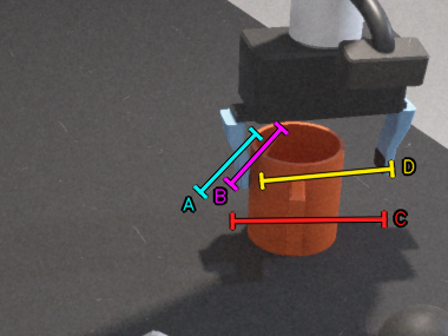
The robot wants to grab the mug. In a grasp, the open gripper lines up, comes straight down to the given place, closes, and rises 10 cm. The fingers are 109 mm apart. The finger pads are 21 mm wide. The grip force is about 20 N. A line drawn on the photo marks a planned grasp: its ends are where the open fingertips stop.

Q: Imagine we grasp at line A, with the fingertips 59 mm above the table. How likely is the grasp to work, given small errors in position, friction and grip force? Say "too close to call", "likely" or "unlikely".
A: unlikely
